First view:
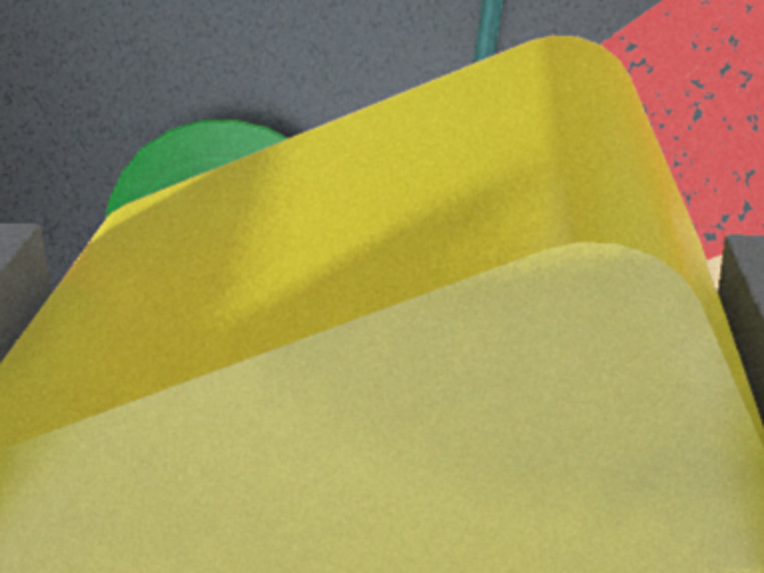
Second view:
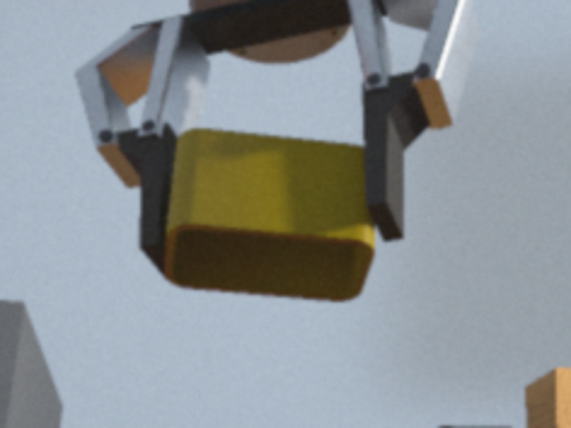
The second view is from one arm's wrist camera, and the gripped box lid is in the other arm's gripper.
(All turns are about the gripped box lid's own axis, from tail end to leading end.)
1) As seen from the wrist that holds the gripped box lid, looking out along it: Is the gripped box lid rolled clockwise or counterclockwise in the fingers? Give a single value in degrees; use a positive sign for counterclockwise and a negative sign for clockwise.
+26
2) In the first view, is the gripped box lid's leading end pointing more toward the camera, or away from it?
Away
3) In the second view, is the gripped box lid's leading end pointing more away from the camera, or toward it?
Toward
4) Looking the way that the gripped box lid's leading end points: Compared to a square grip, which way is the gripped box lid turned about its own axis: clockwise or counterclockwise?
Counterclockwise
